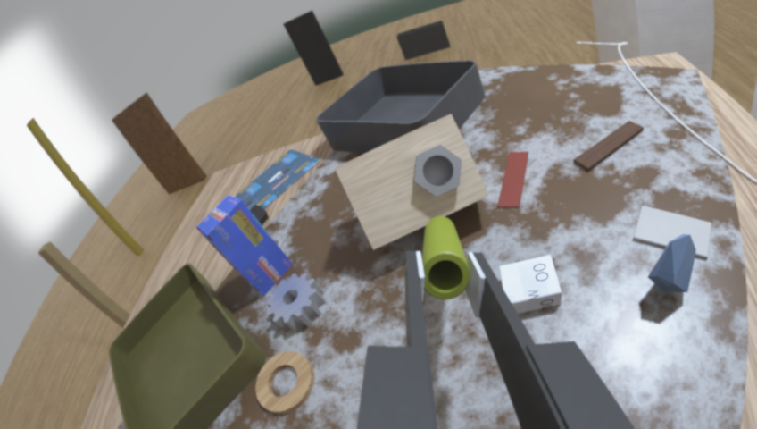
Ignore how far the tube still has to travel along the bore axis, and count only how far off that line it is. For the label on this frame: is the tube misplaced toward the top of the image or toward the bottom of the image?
Bottom

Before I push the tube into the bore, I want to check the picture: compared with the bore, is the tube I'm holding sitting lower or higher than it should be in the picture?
lower

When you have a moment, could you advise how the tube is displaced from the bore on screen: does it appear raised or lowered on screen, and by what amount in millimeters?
Lowered, 40.6 mm

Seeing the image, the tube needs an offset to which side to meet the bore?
The left

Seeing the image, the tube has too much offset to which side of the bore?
The right

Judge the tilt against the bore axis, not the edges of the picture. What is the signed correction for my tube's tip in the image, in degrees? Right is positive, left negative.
-5°

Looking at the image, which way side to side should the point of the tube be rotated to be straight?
Left

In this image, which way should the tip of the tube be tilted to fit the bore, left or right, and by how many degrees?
Left, 5 degrees

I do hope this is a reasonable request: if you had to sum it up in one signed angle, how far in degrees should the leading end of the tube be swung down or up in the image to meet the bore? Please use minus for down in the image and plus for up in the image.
-3°
